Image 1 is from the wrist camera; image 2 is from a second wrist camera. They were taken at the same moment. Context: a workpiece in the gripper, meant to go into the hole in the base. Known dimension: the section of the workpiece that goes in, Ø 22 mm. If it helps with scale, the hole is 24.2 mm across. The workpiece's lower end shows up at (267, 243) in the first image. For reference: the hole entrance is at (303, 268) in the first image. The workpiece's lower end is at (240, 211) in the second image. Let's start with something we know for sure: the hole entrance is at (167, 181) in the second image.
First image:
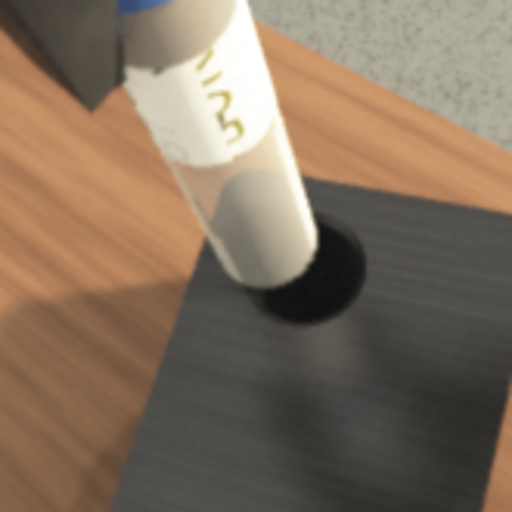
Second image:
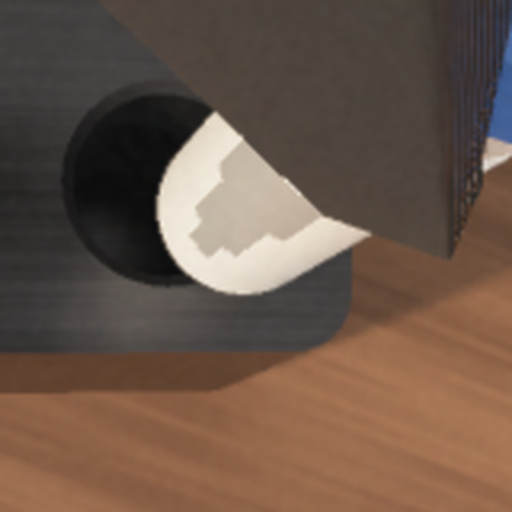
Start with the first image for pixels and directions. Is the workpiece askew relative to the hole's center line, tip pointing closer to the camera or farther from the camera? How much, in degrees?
1° closer

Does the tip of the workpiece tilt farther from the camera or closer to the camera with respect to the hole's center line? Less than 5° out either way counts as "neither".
neither

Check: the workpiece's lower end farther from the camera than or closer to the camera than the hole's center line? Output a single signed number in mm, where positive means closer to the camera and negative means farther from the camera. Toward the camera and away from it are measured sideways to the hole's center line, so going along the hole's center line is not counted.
-9

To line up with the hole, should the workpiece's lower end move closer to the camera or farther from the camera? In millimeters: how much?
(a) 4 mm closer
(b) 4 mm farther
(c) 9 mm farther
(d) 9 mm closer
d
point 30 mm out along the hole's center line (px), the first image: (282, 208)
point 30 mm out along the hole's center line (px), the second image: (212, 126)
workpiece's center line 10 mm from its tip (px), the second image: (258, 196)
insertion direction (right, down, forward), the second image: [-0.35, 0.02, 0.94]
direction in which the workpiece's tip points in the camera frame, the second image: [-0.36, 0.02, 0.93]
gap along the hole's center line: 0 mm
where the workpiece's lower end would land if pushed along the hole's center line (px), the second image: (240, 211)
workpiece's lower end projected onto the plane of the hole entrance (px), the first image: (267, 244)

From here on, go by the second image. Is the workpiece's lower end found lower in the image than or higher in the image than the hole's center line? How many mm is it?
3 mm lower

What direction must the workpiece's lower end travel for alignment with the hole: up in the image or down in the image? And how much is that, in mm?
3 mm up
